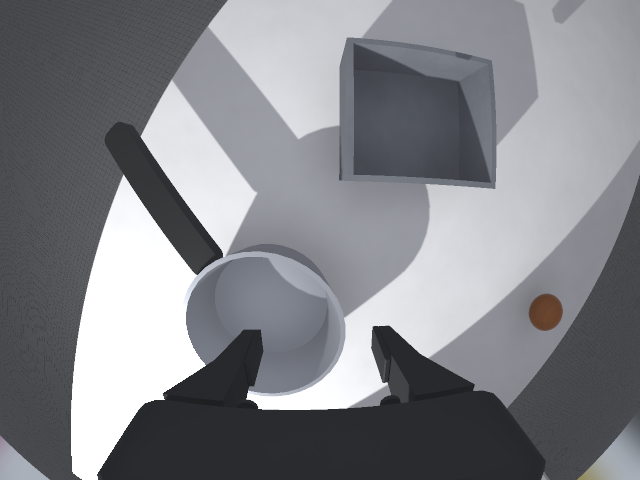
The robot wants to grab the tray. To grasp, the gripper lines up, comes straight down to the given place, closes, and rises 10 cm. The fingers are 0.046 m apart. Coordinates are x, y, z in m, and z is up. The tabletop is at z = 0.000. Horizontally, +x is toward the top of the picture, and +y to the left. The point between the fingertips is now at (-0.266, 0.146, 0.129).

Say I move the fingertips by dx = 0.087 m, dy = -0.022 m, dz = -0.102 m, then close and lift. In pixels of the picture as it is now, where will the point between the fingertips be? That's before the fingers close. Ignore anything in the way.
(346, 148)

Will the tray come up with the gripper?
Yes.

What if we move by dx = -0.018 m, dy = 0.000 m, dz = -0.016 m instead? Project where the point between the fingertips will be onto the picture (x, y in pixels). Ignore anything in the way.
(316, 353)

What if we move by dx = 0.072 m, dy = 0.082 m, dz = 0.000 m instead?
(119, 171)

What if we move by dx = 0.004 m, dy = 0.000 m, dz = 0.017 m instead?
(317, 354)

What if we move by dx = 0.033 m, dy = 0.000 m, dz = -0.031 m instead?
(315, 245)

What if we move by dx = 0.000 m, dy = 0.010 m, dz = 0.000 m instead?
(292, 339)

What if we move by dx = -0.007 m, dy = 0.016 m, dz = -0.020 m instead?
(283, 330)

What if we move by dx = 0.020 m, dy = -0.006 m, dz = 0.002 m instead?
(332, 296)

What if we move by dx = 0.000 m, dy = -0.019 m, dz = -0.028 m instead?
(353, 310)
